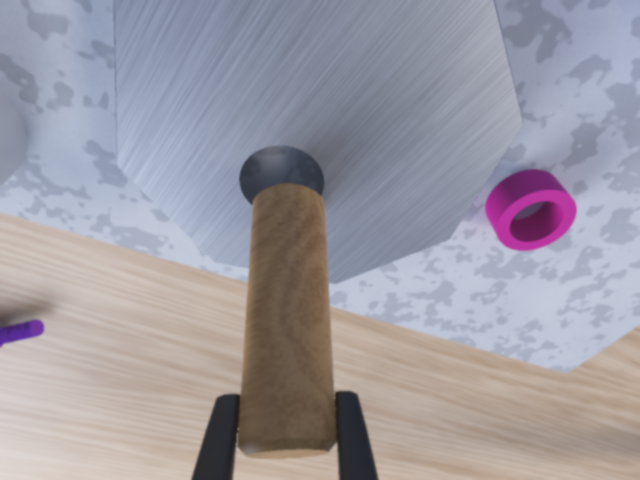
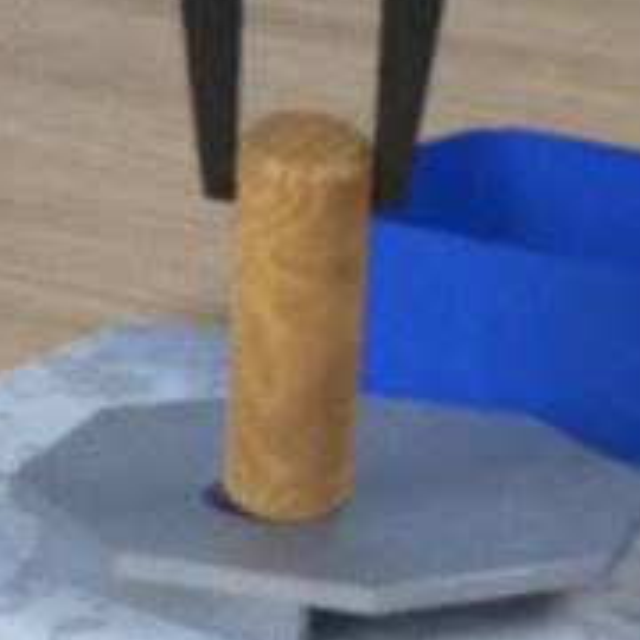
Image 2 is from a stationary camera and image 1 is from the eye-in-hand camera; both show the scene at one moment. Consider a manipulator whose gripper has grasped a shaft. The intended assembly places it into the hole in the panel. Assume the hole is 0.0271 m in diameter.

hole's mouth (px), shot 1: [282, 183]
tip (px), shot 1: [289, 202]
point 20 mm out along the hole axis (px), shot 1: [279, 222]
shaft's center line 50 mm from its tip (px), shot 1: [288, 355]
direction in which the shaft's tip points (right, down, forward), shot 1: [-0.05, -0.85, 0.53]
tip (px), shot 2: [286, 491]
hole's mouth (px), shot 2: [275, 497]
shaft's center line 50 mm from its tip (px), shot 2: [299, 255]
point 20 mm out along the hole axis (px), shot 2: [280, 393]
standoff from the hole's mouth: 2.9 mm
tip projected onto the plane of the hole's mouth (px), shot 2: [286, 507]
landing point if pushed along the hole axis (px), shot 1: [289, 197]
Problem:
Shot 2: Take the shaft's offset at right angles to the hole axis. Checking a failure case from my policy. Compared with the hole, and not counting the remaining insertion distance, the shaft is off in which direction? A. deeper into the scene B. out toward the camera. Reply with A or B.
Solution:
B
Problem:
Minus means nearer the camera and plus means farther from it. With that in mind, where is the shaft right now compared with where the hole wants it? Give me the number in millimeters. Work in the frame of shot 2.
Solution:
-5.4 mm
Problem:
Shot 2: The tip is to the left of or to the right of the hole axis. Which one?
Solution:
right
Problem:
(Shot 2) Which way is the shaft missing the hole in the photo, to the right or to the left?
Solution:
It's missing it to the right.
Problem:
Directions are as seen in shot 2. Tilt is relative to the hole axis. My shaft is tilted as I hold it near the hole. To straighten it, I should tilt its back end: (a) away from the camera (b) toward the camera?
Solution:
a
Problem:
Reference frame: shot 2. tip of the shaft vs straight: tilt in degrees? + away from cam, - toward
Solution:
+17°
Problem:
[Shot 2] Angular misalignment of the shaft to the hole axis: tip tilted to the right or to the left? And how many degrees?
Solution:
0°
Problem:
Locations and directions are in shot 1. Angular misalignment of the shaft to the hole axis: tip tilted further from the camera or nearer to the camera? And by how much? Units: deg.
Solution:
nearer, 17°
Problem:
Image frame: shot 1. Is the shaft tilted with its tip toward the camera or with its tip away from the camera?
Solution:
It's tilted 17° with its tip toward the camera.
